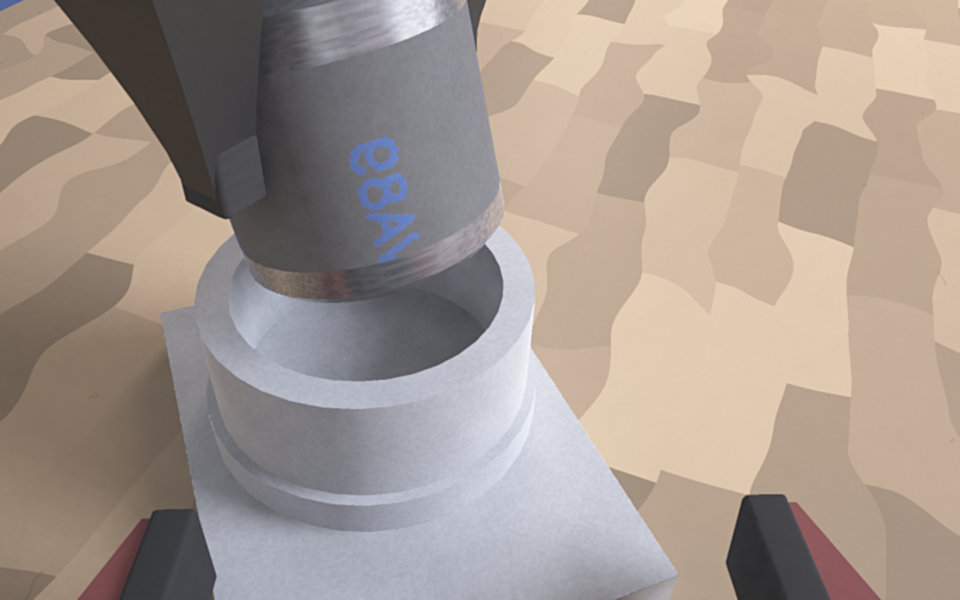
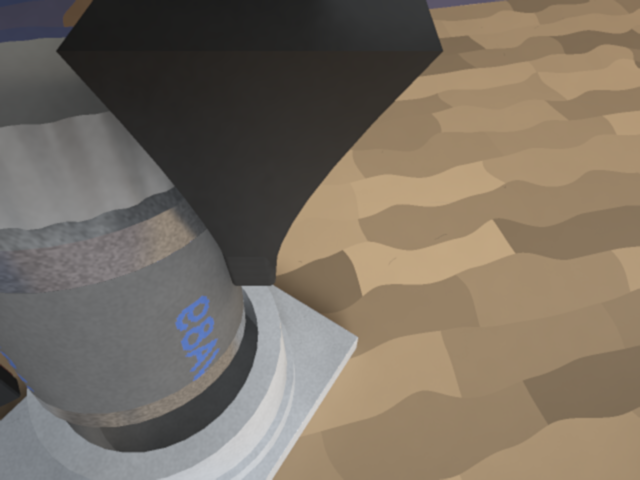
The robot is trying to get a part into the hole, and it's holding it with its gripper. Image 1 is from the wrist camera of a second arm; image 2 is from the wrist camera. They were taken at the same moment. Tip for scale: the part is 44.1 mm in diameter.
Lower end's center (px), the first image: (379, 238)
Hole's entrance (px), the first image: (368, 281)
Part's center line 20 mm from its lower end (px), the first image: (348, 127)
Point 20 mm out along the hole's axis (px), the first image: (361, 188)
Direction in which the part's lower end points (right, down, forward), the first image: [0.18, 0.84, 0.52]
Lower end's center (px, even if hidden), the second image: (146, 335)
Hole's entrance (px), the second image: (159, 342)
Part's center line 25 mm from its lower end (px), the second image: (112, 248)
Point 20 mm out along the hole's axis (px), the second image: (128, 305)
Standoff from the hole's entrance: 10.2 mm
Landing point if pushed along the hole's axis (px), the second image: (160, 352)
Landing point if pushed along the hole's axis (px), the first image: (382, 284)
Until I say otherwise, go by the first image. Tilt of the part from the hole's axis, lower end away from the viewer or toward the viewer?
Toward
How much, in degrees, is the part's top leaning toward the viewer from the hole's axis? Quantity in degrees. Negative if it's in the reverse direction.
-11
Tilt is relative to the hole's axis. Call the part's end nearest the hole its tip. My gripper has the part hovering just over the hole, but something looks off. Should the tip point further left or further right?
Further left.
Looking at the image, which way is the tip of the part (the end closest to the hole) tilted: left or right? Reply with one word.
right
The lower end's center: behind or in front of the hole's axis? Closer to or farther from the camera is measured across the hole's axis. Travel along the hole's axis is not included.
In front
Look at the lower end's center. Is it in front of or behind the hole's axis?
In front
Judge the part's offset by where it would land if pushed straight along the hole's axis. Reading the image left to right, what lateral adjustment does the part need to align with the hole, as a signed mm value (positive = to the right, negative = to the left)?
-2.4 mm
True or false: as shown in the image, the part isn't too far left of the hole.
True
